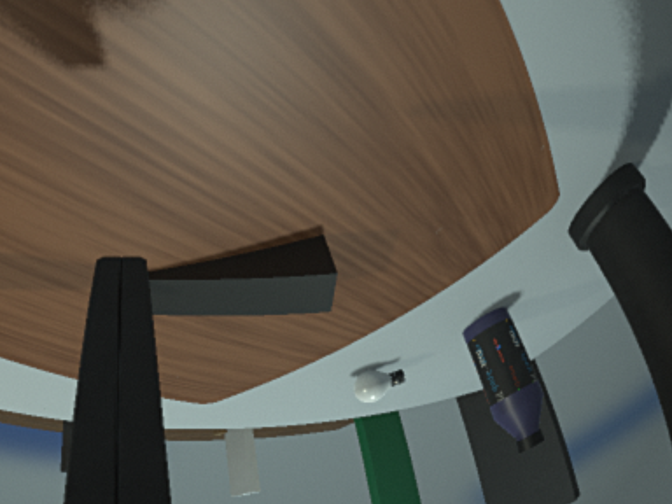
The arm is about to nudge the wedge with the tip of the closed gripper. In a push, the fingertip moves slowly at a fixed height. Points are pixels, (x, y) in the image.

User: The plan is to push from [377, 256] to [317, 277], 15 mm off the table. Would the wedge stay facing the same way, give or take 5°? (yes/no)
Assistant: yes
